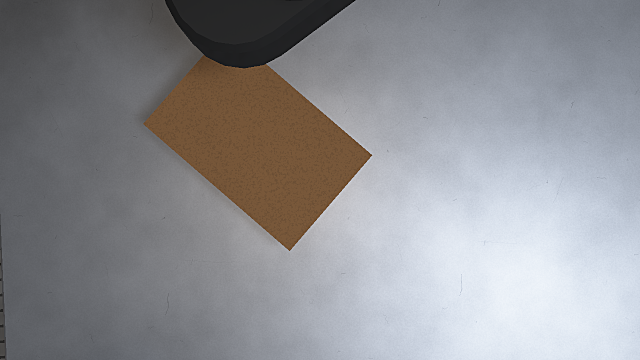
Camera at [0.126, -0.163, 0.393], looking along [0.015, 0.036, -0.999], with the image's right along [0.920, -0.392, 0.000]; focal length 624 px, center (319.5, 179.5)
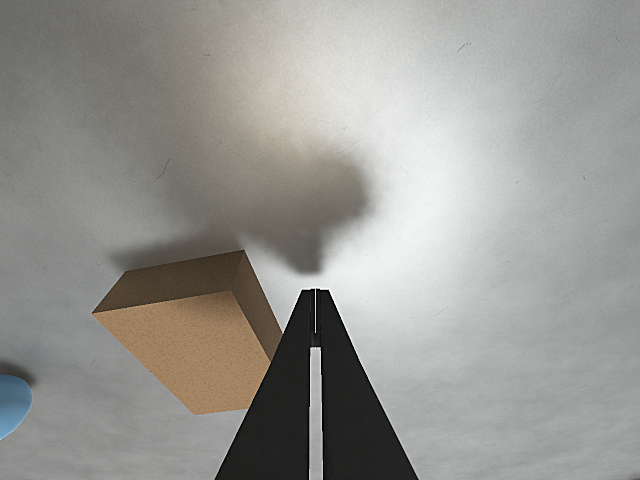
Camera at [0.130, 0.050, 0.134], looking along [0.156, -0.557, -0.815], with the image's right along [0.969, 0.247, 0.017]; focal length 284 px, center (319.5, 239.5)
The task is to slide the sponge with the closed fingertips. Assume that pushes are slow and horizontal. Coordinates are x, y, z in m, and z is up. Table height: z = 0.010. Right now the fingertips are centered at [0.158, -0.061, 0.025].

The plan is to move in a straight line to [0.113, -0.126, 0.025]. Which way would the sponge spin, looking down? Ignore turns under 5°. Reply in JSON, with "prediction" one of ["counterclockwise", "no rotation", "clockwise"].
{"prediction": "clockwise"}
